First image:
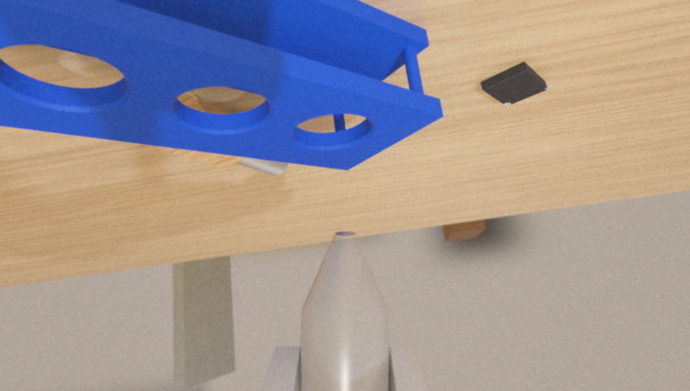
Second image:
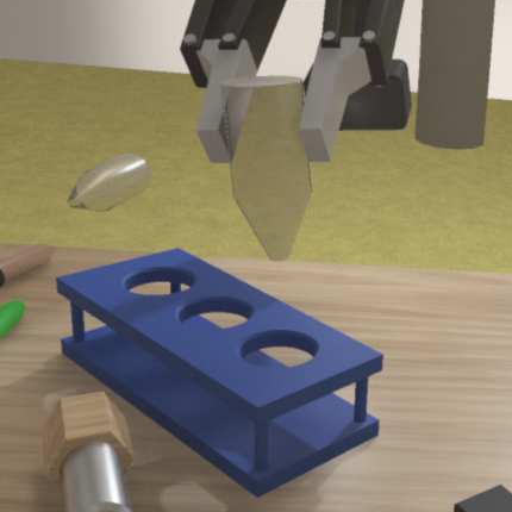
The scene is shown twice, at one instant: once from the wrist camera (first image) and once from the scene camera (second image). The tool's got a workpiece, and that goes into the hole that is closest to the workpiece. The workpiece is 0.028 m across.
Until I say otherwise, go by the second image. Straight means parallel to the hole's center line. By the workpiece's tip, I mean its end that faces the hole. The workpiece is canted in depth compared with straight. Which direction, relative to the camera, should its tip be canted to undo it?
Away from the camera
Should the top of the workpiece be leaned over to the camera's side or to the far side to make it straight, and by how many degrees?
To the camera's side, 4.1 degrees.
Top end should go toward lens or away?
toward
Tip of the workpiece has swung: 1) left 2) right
2
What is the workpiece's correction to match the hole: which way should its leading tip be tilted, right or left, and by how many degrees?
Left, 6.0 degrees
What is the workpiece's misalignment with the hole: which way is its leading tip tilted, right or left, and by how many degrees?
Right, 6.0 degrees
